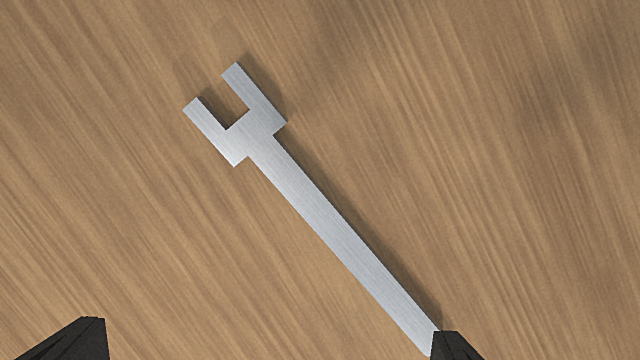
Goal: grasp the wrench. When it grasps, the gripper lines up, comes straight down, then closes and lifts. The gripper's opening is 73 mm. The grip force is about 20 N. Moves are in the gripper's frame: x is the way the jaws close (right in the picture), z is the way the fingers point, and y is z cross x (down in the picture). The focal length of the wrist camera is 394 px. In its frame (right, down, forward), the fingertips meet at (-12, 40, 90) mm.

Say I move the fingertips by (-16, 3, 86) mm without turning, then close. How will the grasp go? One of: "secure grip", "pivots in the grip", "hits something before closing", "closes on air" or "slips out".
hits something before closing
